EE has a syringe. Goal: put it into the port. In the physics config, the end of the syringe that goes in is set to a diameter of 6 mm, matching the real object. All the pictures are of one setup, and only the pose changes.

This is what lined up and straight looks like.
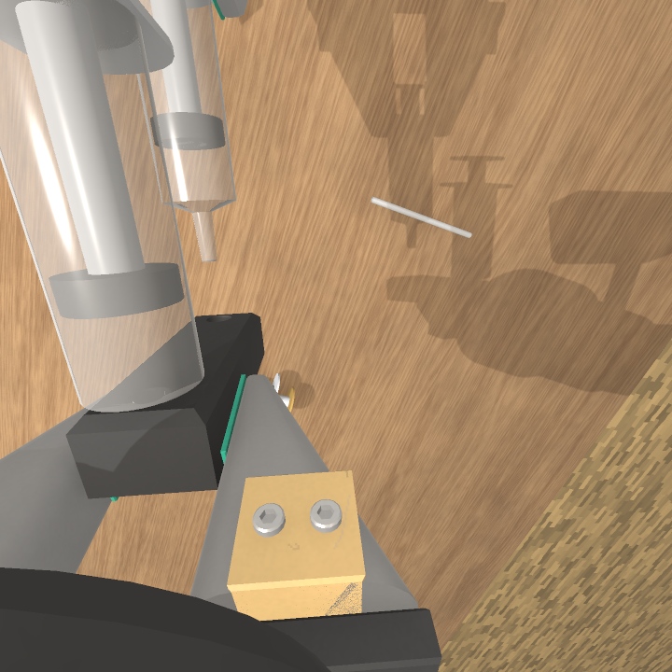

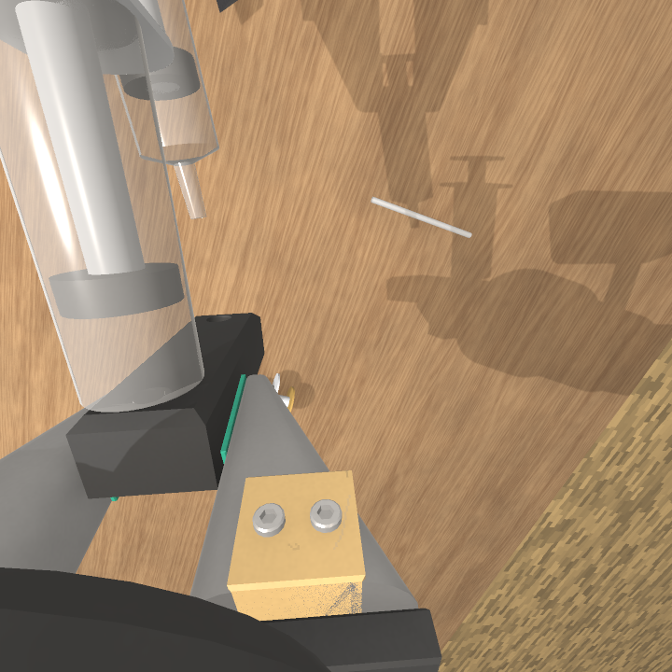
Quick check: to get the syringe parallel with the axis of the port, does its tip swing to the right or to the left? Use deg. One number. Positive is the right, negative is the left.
-6
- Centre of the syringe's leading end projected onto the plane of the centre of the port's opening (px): (215,321)
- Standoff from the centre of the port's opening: 33 mm

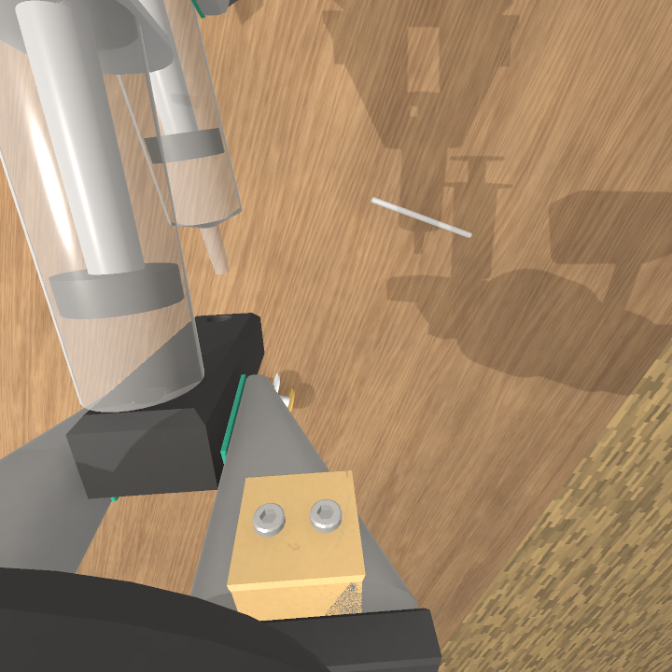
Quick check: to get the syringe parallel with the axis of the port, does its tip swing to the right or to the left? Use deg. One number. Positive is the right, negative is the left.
-8
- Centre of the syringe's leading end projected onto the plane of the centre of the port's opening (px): (229,318)
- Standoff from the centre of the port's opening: 16 mm

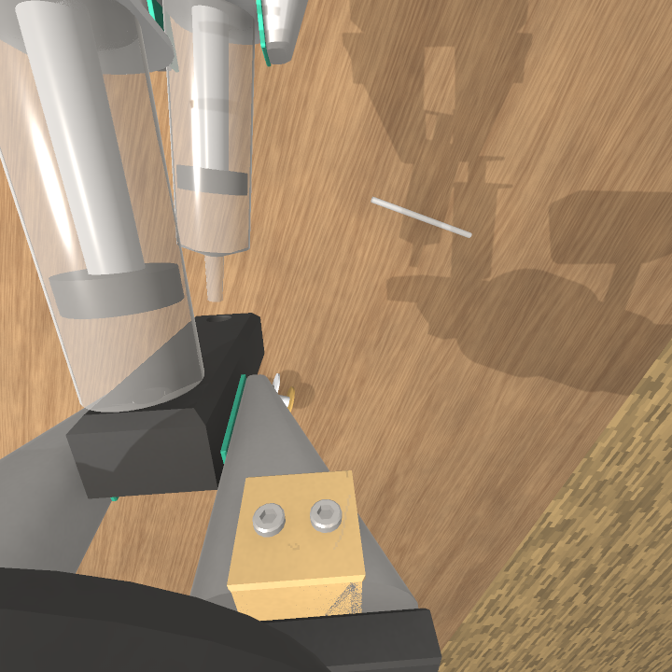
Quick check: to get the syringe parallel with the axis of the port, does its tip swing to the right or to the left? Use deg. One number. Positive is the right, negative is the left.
8
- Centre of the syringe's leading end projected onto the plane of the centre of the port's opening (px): (218,319)
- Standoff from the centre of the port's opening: 7 mm

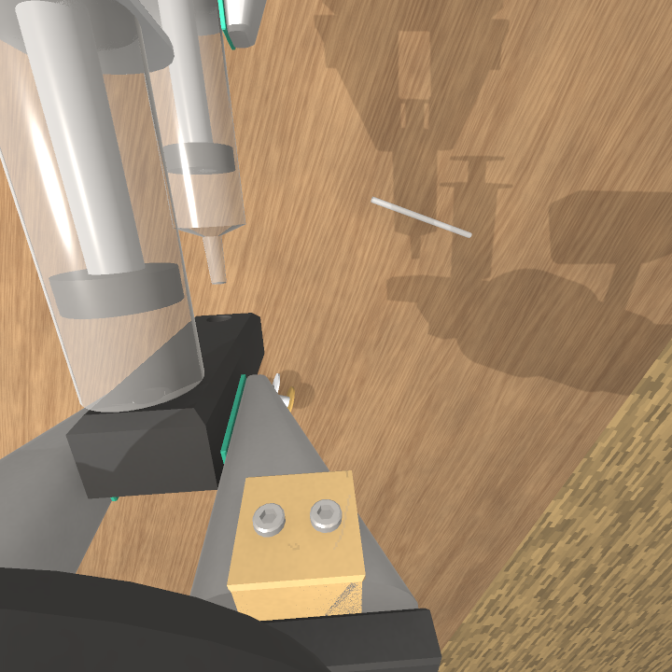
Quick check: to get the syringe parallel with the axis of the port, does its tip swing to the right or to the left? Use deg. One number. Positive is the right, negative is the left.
0
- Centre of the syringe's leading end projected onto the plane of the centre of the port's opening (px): (224,318)
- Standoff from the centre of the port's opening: 12 mm

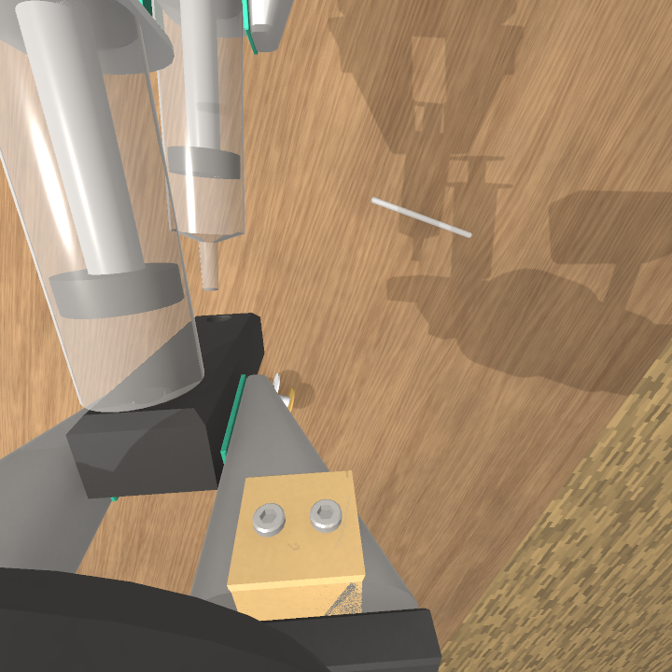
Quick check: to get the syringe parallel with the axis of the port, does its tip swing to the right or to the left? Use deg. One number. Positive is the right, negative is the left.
7
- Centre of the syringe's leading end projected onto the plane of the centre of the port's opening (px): (215,321)
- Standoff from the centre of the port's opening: 11 mm

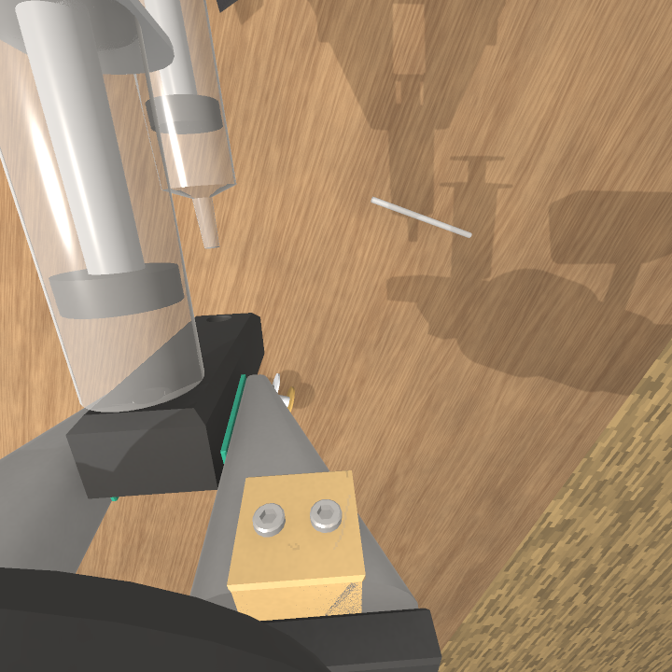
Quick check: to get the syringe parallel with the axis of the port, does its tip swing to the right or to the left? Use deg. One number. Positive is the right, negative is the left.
-3
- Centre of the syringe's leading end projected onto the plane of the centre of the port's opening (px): (223,317)
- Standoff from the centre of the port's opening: 24 mm

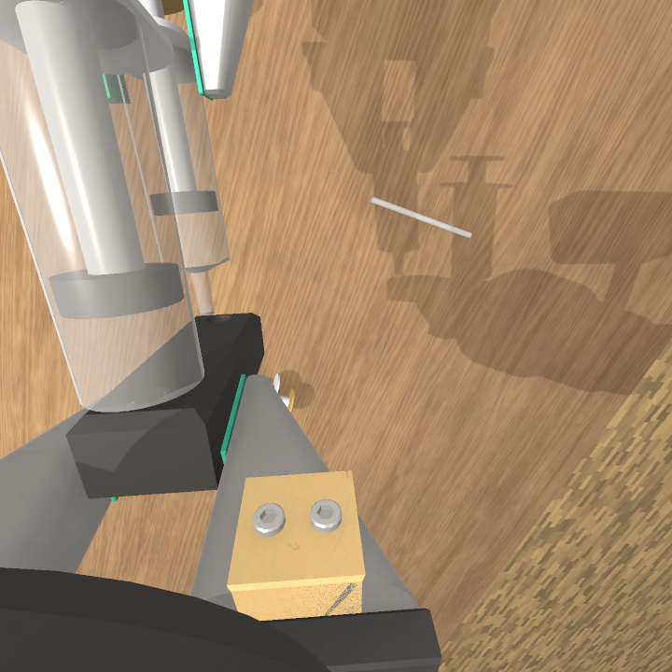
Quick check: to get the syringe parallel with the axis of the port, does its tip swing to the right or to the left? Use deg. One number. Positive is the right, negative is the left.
-2
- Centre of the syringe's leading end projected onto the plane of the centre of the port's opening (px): (207,315)
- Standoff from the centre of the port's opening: 1 mm
